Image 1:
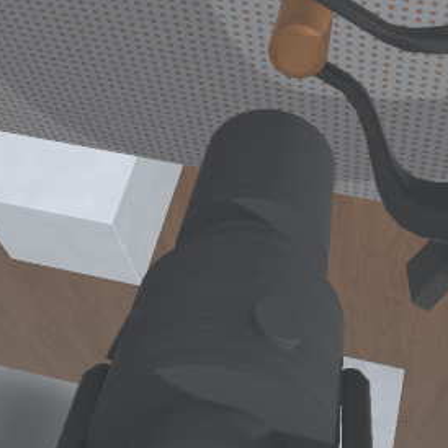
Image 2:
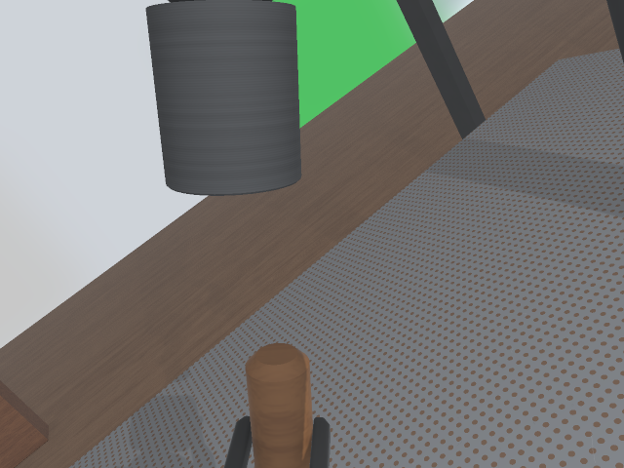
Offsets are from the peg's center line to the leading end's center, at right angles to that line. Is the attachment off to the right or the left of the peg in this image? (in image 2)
The left
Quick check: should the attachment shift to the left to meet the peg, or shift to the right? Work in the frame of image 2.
It should shift to the right.
